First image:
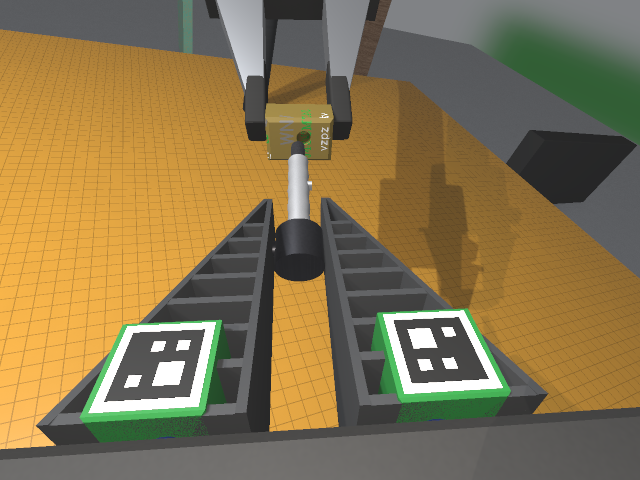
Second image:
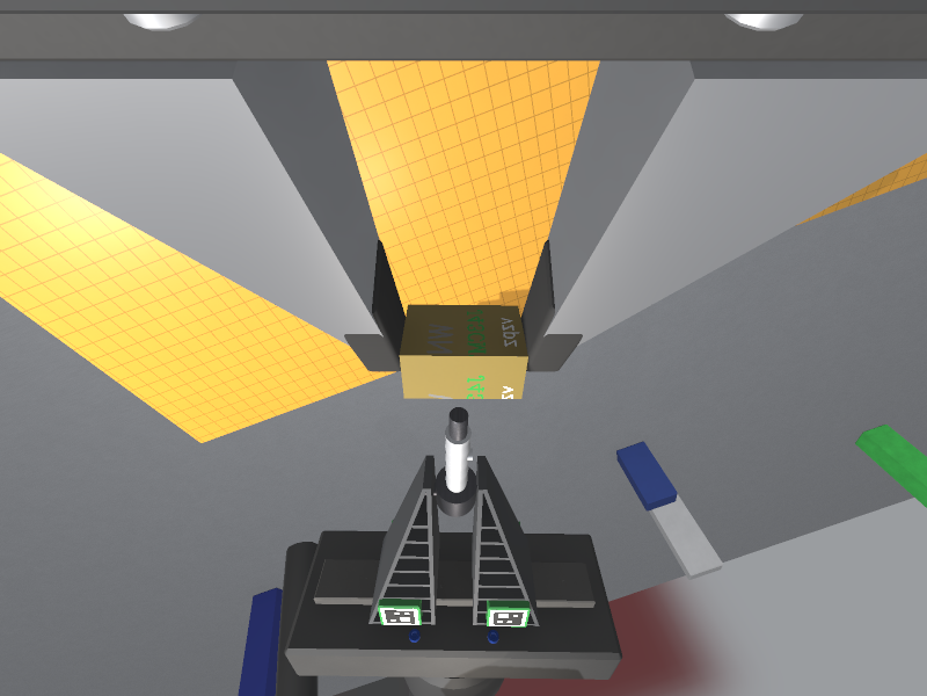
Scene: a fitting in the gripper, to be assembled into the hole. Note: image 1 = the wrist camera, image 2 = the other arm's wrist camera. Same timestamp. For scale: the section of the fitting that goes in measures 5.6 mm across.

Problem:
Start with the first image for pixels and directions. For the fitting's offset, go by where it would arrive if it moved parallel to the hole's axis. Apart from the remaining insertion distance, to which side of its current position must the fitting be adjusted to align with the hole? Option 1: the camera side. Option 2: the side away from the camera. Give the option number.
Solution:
2
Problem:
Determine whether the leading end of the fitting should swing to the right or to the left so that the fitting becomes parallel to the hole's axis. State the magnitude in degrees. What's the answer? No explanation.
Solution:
Left, 1°
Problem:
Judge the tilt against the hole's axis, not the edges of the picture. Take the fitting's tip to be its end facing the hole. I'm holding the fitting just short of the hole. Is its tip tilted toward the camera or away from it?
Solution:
Toward the camera.
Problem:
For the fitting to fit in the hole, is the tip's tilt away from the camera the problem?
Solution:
No
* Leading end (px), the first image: (297,146)
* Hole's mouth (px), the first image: (303,138)
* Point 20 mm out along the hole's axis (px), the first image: (305,161)
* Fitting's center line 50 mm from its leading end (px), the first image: (299,240)
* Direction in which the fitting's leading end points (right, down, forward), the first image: [-0.05, -0.78, 0.62]
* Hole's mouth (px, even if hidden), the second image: (469,379)
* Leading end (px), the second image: (458,414)
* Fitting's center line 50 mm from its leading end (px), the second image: (456,485)
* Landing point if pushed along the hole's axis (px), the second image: (459,385)
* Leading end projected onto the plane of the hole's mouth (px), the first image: (297,133)
